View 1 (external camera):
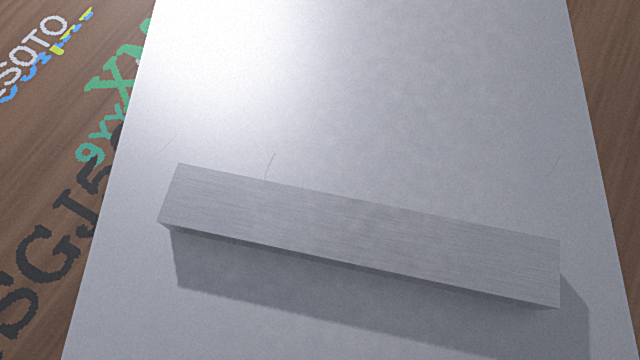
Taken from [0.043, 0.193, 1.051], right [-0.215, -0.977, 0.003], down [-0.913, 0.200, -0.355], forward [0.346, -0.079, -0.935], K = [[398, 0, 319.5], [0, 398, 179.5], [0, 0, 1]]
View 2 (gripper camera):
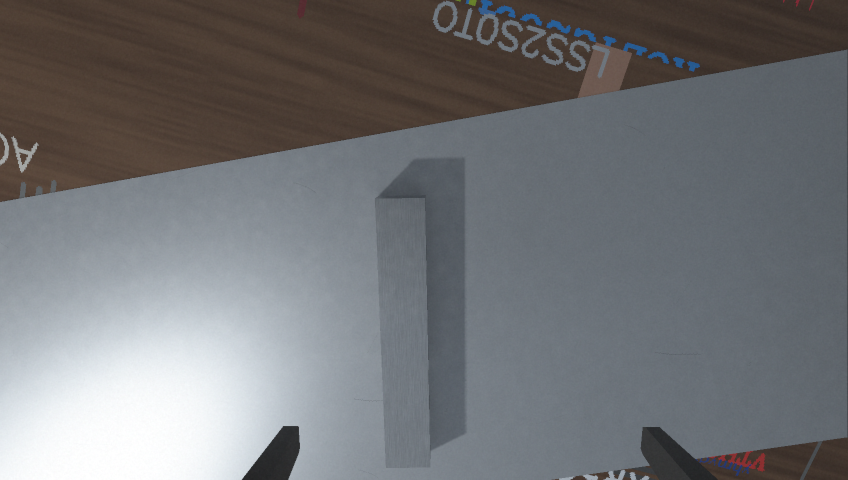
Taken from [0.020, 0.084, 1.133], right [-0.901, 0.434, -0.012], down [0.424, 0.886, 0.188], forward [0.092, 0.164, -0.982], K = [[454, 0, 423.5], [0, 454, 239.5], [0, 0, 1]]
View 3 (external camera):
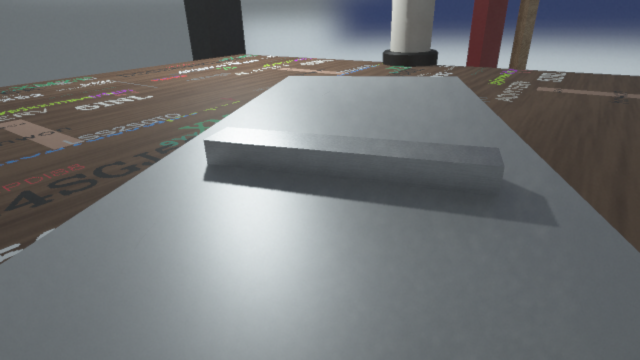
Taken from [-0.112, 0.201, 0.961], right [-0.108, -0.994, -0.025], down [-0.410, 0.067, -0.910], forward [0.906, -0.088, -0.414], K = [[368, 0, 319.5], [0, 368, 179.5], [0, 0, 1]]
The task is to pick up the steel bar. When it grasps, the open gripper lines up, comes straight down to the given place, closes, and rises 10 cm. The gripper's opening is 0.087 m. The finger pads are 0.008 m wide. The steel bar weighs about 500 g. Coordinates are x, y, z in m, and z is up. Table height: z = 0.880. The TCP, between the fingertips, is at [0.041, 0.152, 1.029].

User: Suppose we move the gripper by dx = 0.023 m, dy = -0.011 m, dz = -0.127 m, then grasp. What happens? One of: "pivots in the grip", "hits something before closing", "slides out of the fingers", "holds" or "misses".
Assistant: misses
